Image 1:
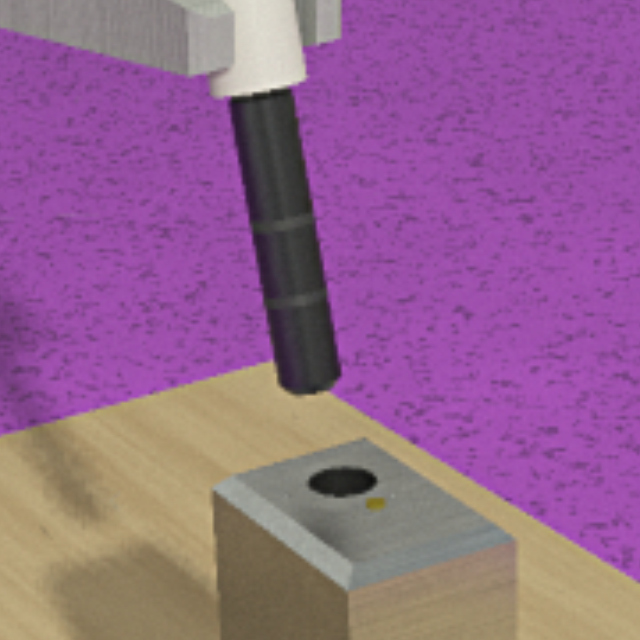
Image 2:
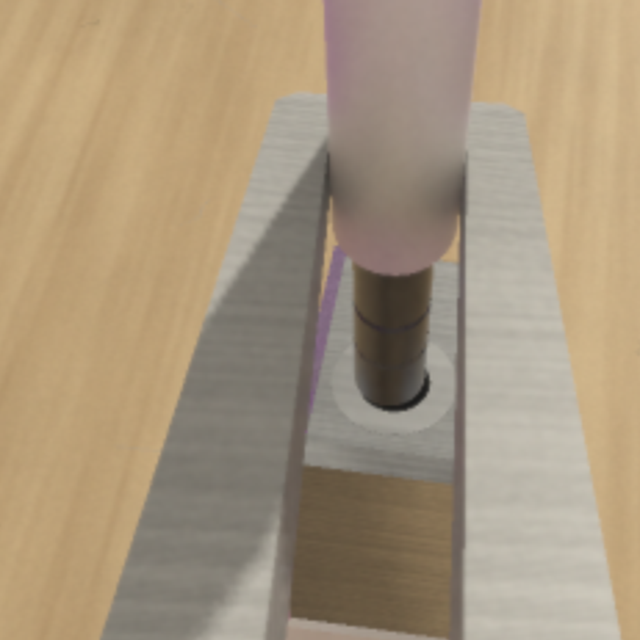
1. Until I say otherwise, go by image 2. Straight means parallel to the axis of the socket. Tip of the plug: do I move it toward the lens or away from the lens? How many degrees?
Toward the lens, 13.3°
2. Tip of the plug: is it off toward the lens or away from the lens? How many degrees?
Away from the lens, 13.3°
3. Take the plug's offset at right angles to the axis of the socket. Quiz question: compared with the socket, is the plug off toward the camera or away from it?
Toward it
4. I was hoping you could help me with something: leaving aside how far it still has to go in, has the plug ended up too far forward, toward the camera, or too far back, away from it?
forward
